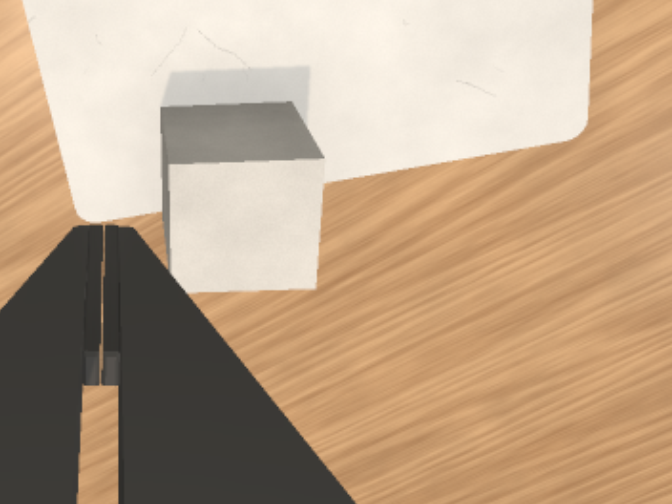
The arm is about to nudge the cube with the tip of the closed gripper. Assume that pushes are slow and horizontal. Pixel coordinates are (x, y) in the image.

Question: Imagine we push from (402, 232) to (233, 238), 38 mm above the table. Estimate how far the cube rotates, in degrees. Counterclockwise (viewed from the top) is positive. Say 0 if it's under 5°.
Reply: -36
